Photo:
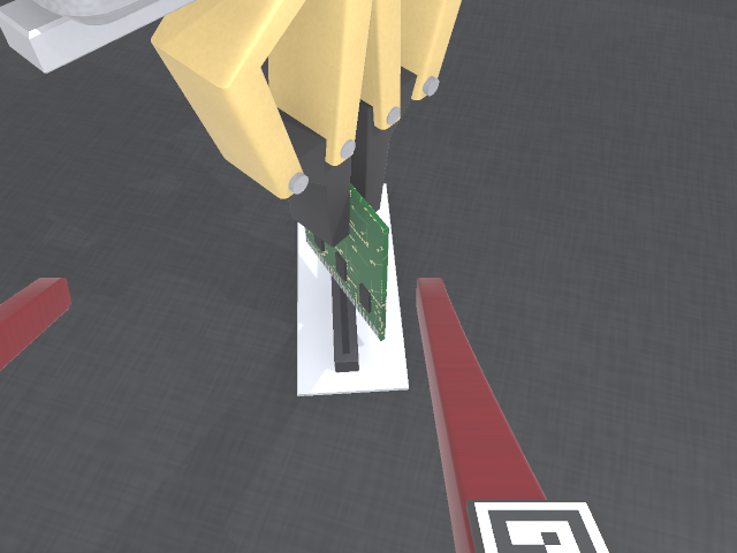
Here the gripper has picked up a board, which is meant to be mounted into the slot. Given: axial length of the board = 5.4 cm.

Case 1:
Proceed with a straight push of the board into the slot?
No. Roll the board 29° clockwise, as seen from its tail end. Then push it straight in.
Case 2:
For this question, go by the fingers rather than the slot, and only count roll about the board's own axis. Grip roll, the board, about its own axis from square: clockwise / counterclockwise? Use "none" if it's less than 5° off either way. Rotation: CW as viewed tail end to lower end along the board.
clockwise
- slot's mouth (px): (343, 290)
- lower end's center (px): (343, 288)
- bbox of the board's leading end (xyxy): [307, 241, 384, 340]
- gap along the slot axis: 1 mm
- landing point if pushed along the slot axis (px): (343, 290)
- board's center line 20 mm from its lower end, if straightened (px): (341, 250)
